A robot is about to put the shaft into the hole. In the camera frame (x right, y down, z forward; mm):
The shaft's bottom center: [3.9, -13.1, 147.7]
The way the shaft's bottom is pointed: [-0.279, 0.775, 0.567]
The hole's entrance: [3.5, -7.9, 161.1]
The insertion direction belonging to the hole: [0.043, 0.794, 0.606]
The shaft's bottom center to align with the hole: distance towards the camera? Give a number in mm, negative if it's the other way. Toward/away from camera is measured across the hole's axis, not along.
-7.5

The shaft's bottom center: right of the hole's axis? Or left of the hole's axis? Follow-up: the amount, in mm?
1.0 mm right

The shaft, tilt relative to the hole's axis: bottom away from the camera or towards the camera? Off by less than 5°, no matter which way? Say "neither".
neither

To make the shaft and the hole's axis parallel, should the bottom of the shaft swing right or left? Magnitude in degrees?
19° right
